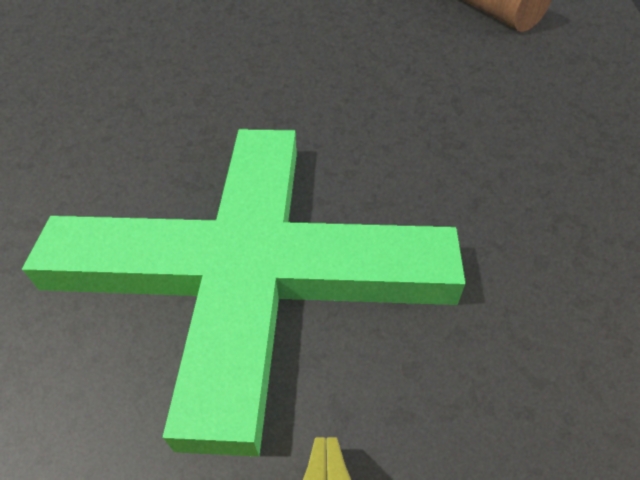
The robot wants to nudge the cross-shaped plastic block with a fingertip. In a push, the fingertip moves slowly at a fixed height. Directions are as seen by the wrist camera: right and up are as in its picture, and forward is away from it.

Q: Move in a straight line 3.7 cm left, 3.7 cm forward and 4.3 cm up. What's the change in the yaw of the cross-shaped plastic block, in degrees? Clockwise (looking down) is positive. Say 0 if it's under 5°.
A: 17
